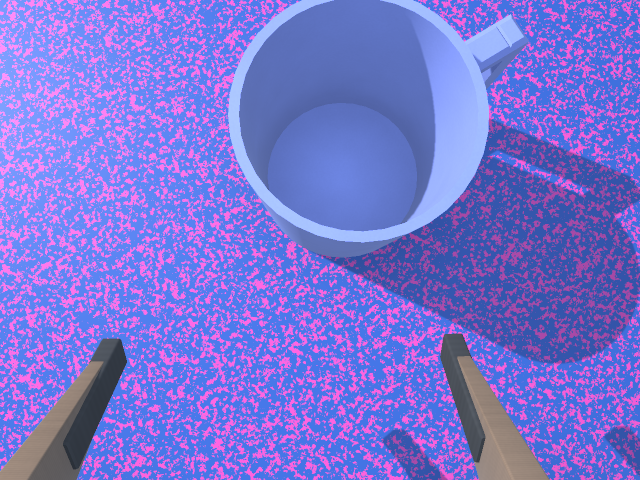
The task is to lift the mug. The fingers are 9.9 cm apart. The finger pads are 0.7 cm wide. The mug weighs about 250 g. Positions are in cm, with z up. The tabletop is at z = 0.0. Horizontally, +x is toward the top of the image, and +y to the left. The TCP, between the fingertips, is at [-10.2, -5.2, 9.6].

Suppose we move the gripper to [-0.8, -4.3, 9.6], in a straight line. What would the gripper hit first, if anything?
The mug

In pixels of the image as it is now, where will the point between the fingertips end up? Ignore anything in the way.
[257, 56]

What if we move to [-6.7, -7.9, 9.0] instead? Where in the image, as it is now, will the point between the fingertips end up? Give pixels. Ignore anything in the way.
[365, 237]

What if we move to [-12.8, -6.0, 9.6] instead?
[309, 433]

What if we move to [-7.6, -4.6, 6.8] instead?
[271, 267]

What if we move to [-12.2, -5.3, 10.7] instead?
[282, 424]

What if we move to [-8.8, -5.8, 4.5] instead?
[304, 295]

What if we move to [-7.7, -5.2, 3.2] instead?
[293, 270]

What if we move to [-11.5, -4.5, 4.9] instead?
[272, 362]
